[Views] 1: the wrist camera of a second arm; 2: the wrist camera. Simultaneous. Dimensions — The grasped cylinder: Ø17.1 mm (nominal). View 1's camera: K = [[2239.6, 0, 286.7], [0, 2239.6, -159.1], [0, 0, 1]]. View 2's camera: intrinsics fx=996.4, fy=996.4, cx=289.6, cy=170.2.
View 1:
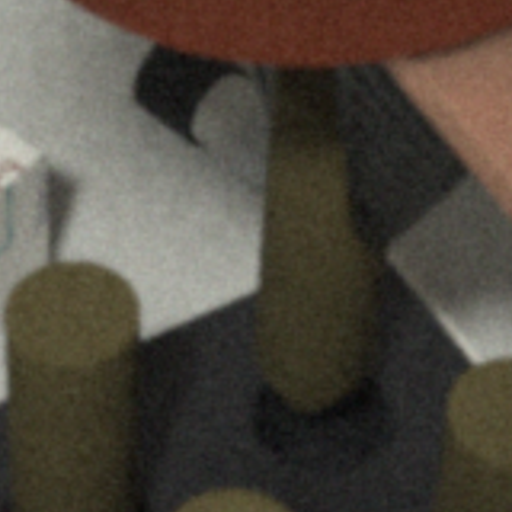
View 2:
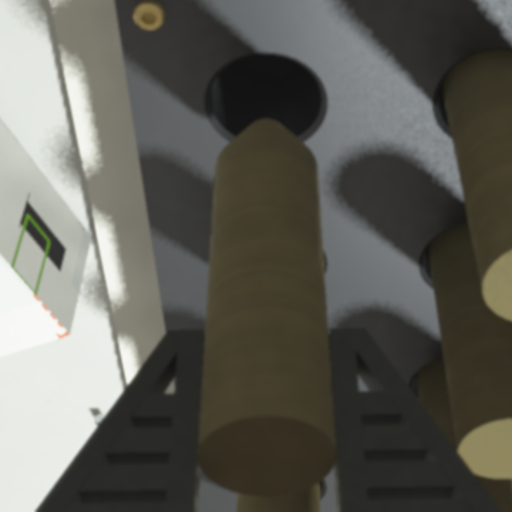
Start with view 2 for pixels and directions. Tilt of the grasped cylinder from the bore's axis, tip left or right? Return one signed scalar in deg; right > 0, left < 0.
-1

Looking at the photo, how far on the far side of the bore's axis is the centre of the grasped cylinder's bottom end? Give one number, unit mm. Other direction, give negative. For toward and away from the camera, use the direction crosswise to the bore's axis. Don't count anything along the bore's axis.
3

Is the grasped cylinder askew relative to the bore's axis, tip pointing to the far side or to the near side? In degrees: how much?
0 degrees
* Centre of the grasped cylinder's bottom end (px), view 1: (308, 394)
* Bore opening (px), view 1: (322, 409)
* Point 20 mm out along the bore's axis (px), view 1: (330, 317)
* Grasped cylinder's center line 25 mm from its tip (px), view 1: (320, 279)
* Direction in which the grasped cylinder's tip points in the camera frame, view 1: [-0.06, 0.78, 0.62]
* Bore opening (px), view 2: (266, 104)
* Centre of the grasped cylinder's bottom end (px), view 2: (266, 133)
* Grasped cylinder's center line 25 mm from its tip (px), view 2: (266, 232)
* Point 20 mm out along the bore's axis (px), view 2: (263, 178)
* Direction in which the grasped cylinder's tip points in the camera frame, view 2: [-0.02, -0.64, 0.77]
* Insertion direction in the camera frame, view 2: [0.00, -0.64, 0.77]
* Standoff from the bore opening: 5 mm
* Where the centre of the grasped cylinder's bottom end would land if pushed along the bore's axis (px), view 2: (266, 116)
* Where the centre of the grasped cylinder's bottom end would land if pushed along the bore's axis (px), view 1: (306, 416)

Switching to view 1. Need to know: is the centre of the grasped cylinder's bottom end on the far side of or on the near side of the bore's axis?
Near side

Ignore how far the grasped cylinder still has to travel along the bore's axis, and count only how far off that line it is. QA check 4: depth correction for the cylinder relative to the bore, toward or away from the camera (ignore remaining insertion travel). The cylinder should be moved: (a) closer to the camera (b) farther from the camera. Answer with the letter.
b
